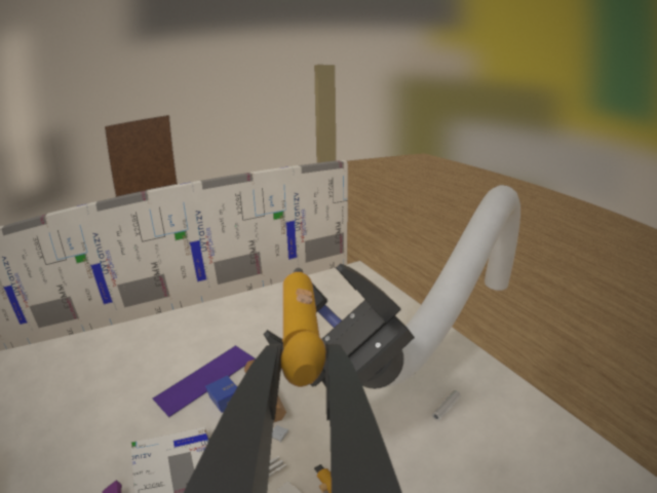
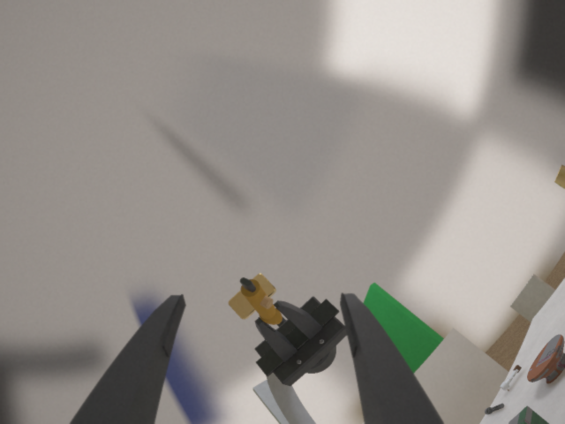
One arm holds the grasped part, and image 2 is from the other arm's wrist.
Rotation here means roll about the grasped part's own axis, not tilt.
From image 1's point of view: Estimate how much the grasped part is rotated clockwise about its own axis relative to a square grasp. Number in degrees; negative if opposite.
20
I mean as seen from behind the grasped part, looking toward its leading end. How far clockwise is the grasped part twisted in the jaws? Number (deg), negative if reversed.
20
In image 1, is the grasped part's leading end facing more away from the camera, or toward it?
away
